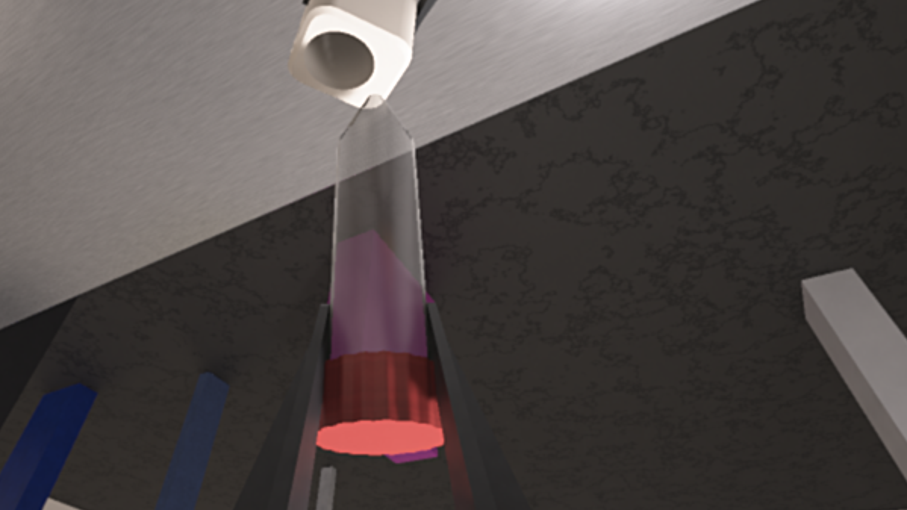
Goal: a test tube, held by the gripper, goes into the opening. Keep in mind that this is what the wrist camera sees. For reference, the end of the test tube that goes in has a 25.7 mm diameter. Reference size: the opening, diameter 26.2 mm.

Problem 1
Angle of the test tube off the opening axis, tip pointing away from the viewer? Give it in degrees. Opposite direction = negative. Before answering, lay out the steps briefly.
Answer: Tip at (375, 100)
50 mm back along its center line: (376, 212)
If it were straight, that would be at (357, 212)
The difference has a component of 2.6 px toward the viewer
At about 1.93 px/mm, that's 2.6 / 1.93 = 1.3 mm
Its tail end leans asin(1.3 / 50) = 1° that way, so its tip points away from the viewer
So: 1

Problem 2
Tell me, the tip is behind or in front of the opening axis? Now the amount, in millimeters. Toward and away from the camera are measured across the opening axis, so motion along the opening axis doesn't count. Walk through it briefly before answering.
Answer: Tip at (375, 100), opening at (339, 62)
Gap along the axis ≈ 11.5 mm
Pushed straight in, it lands at (378, 79)
Its miss has a component of 9.1 px away from the viewer
Scale that way ≈ 2.15 px/mm
Offset = 9.1 / 2.15 = 4.2 mm
So: 4.2 mm behind

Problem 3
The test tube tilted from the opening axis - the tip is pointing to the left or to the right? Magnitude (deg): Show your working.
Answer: Tip at (375, 100)
50 mm back along its center line: (376, 212)
If it were straight, that would be at (357, 212)
The difference has a component of 19.2 px to the right
At about 3.28 px/mm, that's 19.2 / 3.28 = 5.9 mm
Its tail end leans asin(5.9 / 50) = 7° that way, so its tip points to the left
So: 7° left

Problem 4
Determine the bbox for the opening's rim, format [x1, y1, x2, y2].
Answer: [303, 31, 374, 89]

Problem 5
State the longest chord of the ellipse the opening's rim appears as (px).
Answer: 72

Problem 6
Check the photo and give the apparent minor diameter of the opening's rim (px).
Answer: 57
